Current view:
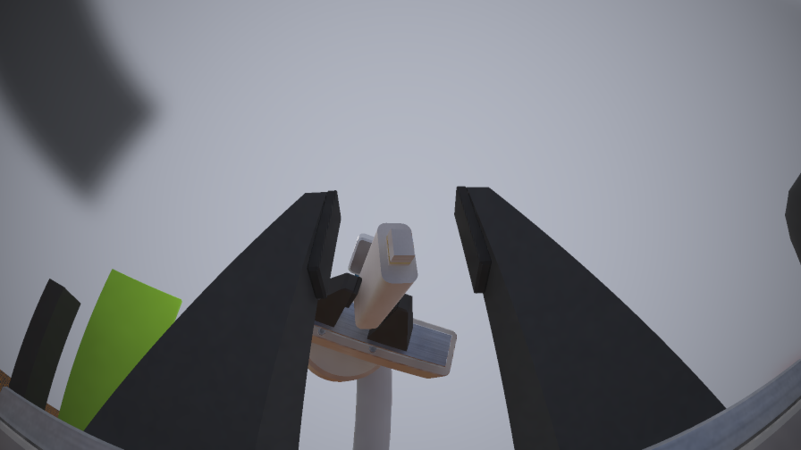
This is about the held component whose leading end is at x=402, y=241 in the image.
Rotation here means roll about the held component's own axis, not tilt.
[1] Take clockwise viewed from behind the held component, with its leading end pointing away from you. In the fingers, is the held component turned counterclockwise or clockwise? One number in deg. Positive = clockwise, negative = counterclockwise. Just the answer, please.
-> 21
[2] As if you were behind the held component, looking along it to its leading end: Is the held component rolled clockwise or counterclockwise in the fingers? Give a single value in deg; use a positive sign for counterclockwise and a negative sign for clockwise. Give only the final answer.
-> -21
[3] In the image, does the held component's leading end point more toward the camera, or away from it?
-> toward
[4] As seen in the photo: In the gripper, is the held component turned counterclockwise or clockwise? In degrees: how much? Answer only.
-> counterclockwise, 21°
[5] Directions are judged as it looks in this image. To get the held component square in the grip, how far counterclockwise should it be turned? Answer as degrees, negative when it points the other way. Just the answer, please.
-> -21
